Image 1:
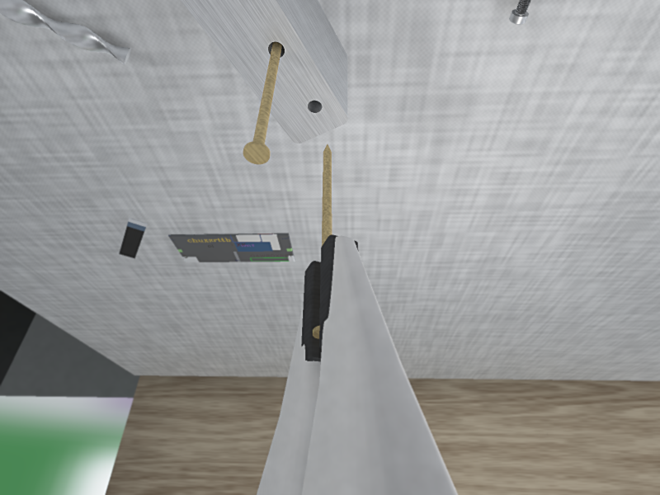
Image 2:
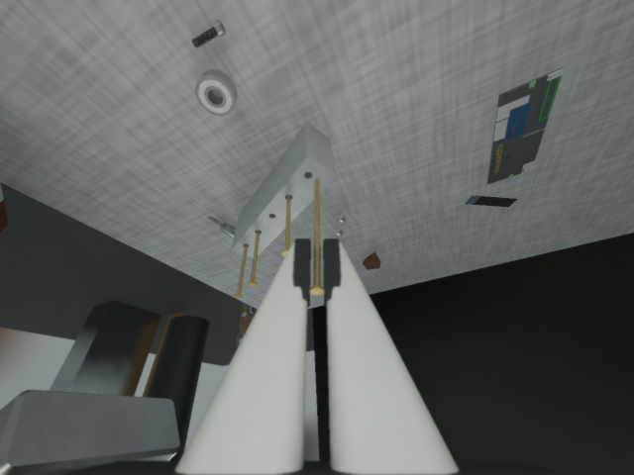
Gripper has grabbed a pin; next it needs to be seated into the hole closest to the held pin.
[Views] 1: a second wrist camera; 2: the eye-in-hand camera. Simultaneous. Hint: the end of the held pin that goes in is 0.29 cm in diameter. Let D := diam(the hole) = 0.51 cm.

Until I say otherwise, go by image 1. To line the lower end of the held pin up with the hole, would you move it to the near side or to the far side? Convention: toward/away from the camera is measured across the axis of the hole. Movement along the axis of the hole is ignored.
near side
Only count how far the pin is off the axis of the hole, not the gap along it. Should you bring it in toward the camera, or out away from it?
In toward the camera
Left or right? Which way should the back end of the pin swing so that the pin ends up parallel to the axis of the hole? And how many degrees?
1° left
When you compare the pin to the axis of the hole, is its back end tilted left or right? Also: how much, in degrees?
1° right
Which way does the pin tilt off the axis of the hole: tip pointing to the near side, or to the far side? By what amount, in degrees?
3° to the far side
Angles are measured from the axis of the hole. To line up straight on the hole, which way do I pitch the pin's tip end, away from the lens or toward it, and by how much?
Toward the lens, 3°
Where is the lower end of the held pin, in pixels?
(327, 144)
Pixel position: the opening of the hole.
(314, 106)
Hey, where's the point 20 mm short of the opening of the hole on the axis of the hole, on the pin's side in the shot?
(312, 145)
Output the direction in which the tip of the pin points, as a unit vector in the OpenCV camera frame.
[0.00, -0.79, 0.61]
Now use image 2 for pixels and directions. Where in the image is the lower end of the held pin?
(317, 176)
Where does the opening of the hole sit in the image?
(308, 175)
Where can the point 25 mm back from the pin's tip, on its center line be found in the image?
(317, 207)
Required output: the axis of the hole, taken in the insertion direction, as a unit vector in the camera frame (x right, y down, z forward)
[-0.06, -0.79, 0.61]
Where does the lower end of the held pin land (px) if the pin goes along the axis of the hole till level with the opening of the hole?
(315, 165)
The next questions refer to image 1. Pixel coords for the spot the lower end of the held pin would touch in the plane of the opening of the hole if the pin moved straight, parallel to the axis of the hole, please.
(328, 124)
